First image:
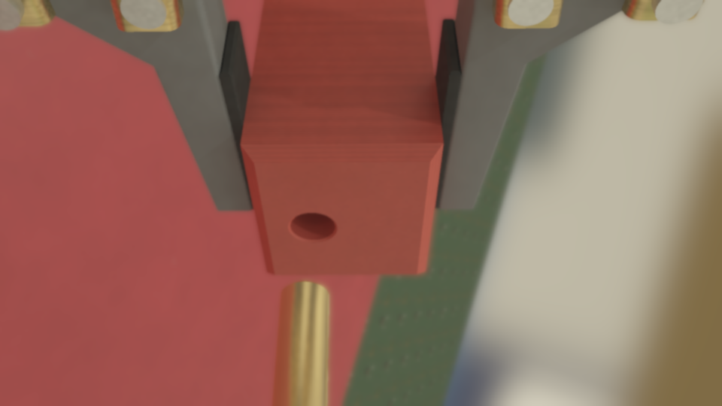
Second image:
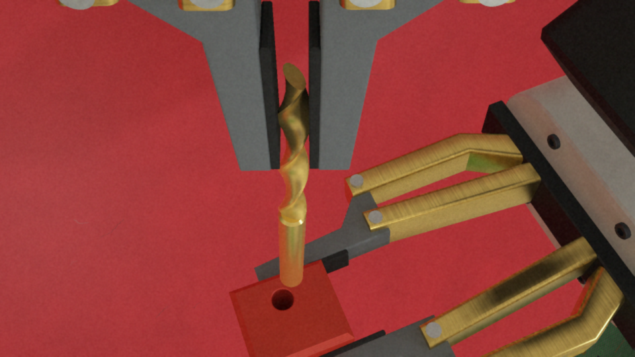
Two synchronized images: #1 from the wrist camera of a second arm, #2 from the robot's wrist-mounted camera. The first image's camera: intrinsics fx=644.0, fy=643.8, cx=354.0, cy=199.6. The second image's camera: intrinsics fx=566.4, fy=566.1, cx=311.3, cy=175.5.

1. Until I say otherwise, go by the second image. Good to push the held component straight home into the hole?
No. Shift the held component 3.0 mm left and 1.1 mm towards the camera. Then slide it straight in.
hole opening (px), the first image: (312, 228)
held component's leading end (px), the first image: (305, 291)
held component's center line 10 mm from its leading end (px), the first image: (301, 362)
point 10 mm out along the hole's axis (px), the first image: (309, 286)
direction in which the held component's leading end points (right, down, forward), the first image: [-0.01, -0.74, 0.67]
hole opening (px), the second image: (282, 299)
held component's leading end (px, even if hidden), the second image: (291, 277)
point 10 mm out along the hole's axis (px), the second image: (281, 286)
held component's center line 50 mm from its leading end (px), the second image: (292, 178)
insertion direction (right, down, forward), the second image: [0.00, 0.55, 0.84]
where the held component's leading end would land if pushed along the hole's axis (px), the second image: (292, 294)
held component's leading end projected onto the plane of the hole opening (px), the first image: (309, 214)
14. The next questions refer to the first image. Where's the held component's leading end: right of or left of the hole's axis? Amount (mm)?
left, 0.6 mm
